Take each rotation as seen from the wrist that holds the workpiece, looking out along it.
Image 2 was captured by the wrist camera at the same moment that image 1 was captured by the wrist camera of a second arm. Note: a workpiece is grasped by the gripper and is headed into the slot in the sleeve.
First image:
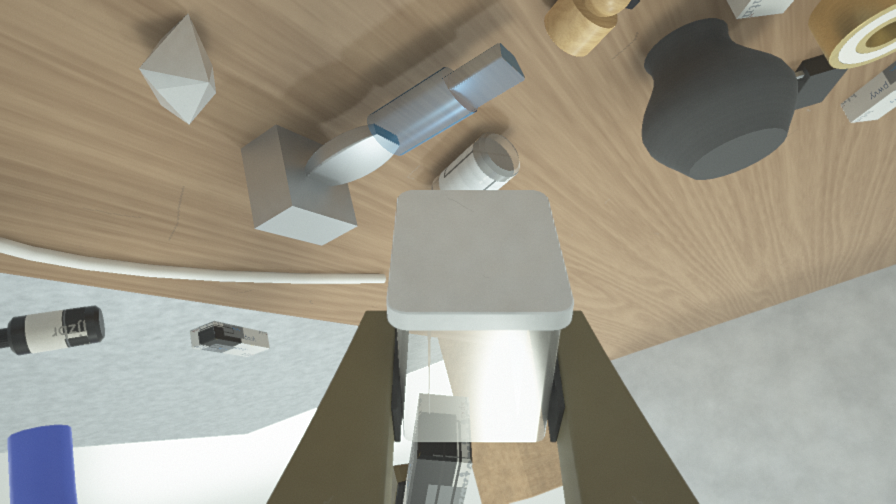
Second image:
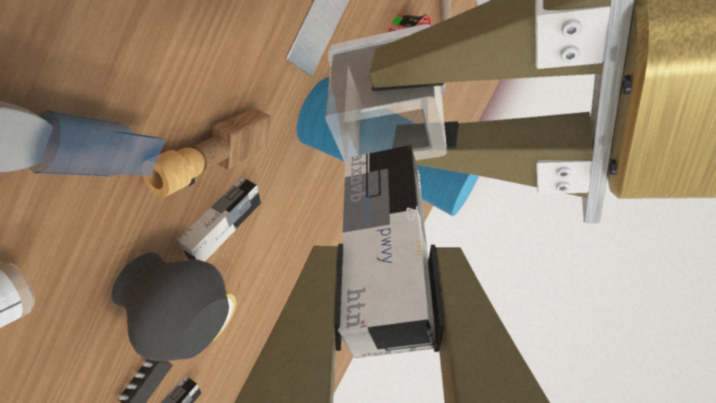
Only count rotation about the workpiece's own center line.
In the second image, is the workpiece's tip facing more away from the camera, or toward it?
Away
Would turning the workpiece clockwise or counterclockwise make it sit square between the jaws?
Clockwise
